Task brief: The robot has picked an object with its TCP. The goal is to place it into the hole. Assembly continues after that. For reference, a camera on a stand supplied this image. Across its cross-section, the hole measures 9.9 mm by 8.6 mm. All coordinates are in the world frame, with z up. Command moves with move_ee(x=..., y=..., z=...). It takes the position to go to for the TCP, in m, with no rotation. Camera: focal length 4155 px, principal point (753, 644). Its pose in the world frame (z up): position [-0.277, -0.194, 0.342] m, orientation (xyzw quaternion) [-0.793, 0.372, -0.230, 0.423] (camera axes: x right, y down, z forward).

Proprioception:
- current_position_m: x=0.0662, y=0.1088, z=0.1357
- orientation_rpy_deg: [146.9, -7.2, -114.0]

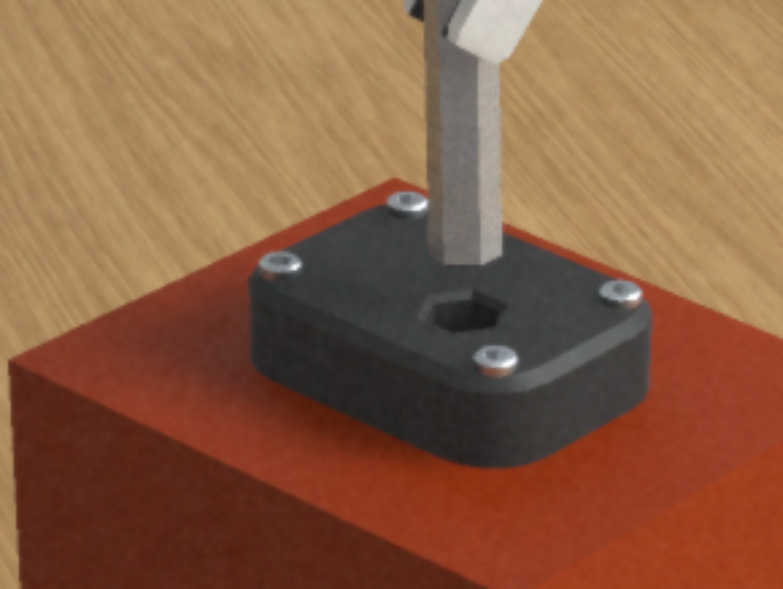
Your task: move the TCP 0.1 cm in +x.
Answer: move_ee(x=0.0672, y=0.1088, z=0.1357)
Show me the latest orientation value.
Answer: [146.9, -7.2, -114.0]
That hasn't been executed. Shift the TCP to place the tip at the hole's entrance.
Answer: move_ee(x=0.0658, y=0.1088, z=0.1285)
